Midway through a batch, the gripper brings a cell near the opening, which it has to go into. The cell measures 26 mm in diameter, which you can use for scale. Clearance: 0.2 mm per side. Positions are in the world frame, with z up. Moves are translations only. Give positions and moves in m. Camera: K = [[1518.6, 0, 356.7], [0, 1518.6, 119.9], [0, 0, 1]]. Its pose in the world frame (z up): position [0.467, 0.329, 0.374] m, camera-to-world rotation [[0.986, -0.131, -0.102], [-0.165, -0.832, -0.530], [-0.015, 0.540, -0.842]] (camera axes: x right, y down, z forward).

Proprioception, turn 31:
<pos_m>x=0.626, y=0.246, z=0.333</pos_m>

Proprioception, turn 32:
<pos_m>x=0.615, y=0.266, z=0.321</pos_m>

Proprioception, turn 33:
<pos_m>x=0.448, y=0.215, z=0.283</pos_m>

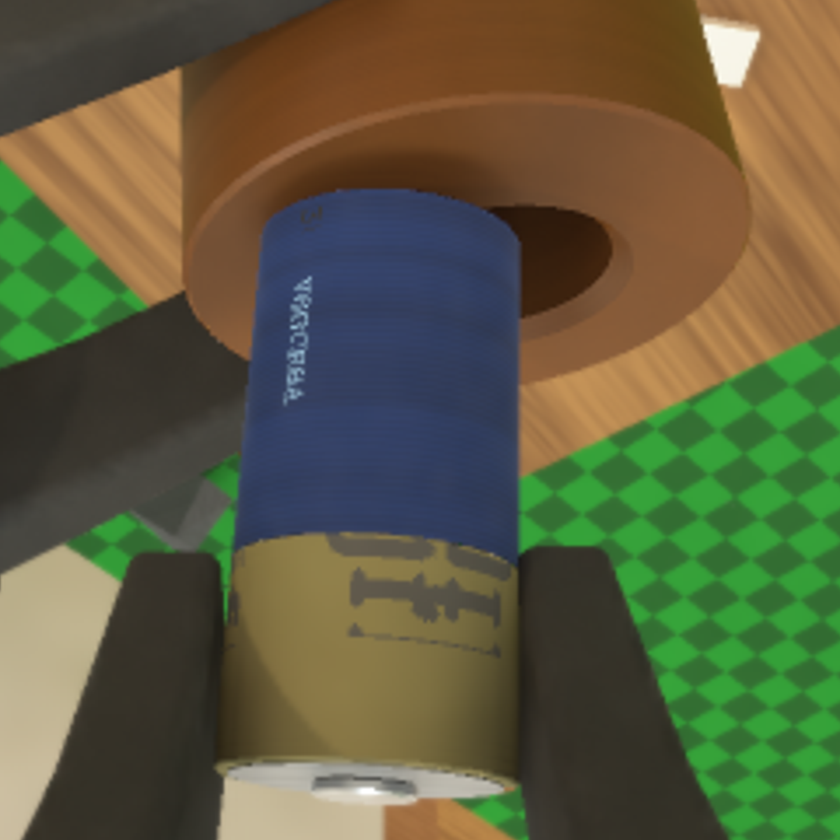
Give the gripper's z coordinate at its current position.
0.283
